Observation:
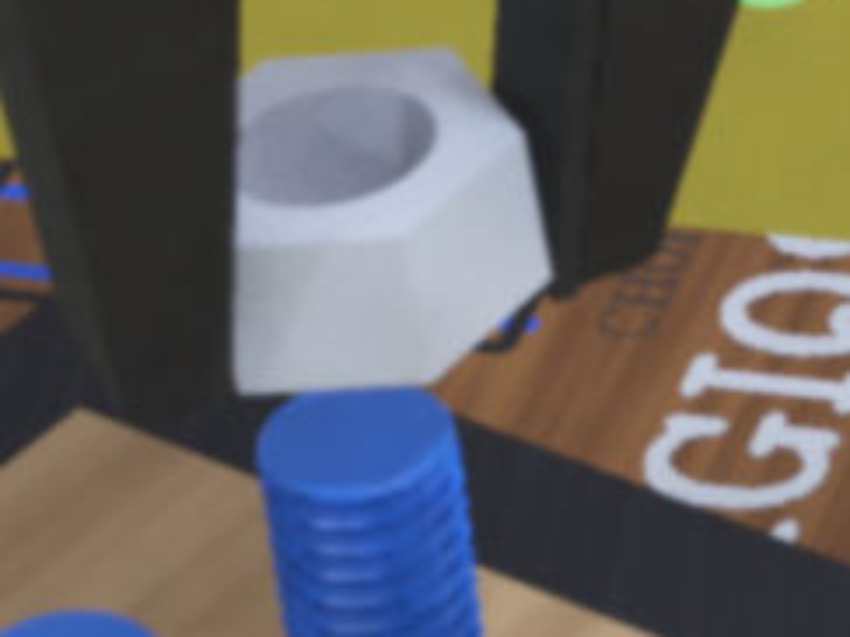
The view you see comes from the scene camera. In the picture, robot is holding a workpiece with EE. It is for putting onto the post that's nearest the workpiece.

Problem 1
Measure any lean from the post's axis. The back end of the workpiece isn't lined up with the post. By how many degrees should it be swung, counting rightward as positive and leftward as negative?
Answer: +3.5°

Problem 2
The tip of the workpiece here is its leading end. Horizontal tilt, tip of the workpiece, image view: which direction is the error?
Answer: Right

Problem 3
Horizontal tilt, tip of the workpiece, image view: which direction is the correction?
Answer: Left

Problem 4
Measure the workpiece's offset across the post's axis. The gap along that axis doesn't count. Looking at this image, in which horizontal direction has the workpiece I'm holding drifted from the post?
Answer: To the right.

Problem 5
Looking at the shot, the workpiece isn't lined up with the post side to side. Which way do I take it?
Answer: Left

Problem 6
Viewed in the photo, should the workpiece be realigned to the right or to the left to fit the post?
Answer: Left
